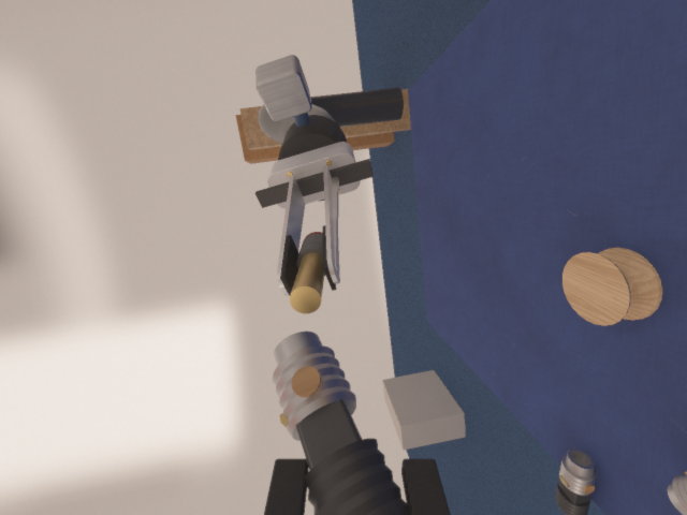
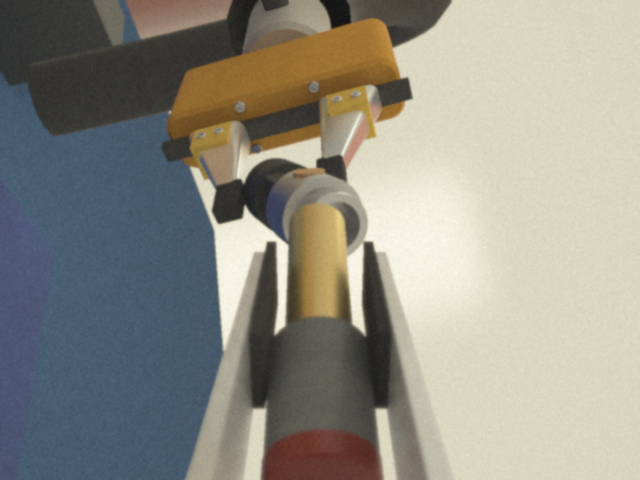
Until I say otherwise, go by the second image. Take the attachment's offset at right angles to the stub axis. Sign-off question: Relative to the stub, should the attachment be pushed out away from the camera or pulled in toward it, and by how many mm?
In toward the camera, 13 mm
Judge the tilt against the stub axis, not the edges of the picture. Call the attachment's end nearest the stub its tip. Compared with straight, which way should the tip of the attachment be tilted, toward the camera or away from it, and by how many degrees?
Away from the camera, 24°
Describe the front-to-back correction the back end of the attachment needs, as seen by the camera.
Leaning toward the camera
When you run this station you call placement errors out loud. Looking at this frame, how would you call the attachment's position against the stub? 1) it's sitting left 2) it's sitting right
2
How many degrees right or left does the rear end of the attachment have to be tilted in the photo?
20° right.
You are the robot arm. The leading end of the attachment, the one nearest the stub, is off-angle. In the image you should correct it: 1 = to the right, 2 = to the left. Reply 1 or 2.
2
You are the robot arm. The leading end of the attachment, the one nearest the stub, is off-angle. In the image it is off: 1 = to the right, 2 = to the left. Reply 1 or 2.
1
